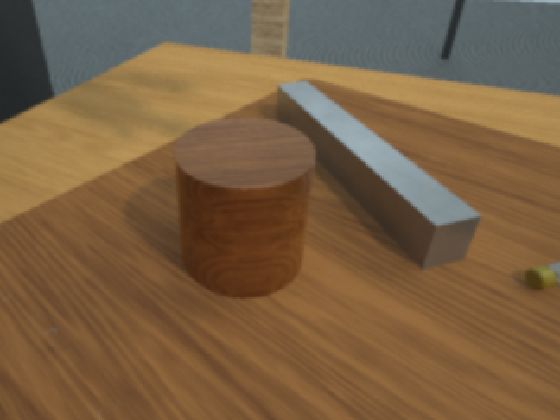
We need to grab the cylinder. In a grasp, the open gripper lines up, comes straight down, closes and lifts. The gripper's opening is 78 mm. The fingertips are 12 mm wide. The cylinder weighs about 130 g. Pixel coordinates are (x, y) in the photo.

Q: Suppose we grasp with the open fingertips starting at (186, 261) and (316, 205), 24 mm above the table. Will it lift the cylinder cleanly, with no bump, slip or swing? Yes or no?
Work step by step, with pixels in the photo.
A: Way in: clear.
The fingers overlap it by 41 mm from their tips.
Width at the pads: 62 mm
Once gripped, the pads press on it about 20° from head-on.
Weight: about 130 g
Center of mass: (242, 203), 14 mm horizontally from the middle of where it's gripped
The pads can hold that.
Answer: Yes
